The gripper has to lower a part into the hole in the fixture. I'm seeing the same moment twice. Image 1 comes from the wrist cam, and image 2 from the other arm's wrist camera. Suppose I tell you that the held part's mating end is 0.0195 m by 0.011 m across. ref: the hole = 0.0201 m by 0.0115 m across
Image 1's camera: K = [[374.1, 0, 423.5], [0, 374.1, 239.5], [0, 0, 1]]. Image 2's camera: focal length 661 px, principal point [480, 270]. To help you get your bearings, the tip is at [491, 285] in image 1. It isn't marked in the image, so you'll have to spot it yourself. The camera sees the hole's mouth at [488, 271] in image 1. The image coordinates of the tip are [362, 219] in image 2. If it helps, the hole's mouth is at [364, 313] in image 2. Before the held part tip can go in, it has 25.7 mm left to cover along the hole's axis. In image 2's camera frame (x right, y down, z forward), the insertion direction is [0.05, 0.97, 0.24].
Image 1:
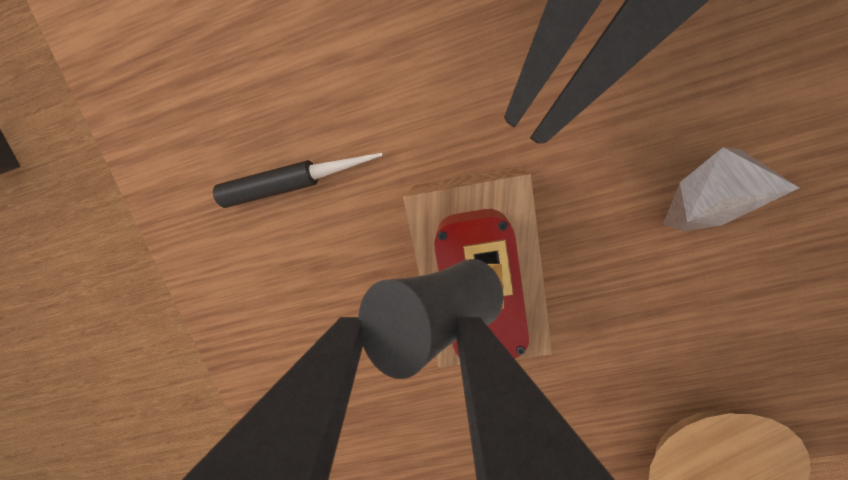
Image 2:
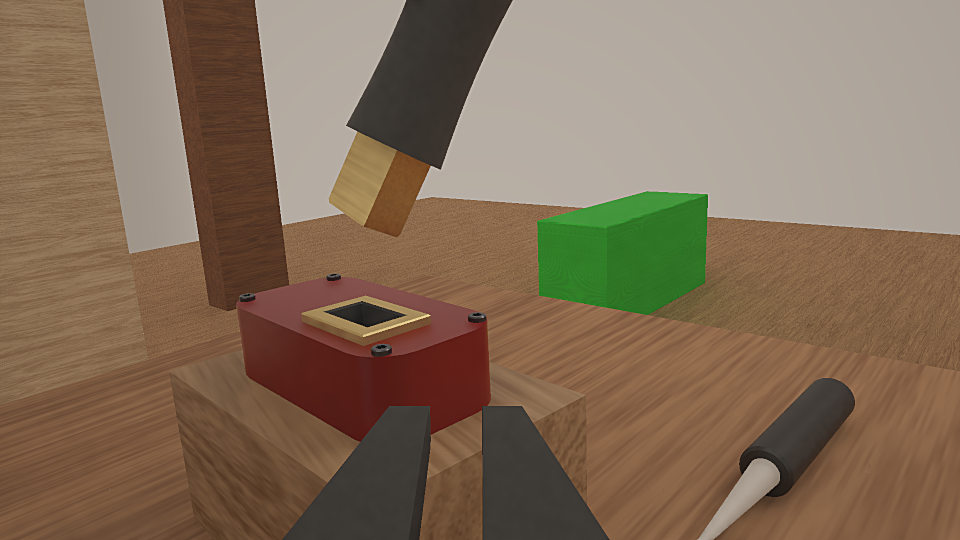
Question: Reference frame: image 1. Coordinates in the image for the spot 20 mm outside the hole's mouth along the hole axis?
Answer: [491, 286]

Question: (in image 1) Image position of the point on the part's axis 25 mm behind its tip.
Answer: [468, 295]

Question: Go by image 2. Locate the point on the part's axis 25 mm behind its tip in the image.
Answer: [401, 129]

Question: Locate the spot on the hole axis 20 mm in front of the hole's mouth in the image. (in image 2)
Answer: [357, 240]

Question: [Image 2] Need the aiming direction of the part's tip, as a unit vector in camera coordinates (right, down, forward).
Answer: [-0.42, 0.90, 0.13]

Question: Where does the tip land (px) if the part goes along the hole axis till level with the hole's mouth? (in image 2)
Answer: [370, 315]

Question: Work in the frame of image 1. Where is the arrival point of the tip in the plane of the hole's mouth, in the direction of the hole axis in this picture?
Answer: [487, 266]

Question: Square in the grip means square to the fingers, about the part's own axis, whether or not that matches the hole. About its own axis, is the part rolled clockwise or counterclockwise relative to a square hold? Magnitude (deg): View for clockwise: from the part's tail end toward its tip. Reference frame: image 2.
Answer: 4° counterclockwise

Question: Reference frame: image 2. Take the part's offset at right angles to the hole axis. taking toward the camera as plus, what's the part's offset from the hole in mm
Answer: +2.5 mm

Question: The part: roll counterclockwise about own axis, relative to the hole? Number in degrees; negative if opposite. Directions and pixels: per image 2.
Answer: -3

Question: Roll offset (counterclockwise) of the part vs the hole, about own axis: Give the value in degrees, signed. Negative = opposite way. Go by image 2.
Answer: -3

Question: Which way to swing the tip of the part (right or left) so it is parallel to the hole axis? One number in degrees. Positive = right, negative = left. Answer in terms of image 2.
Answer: 28

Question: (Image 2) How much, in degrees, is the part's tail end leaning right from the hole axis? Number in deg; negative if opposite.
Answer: 28

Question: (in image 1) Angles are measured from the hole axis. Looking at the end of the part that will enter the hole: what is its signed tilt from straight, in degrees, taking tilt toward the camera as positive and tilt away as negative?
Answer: -17°
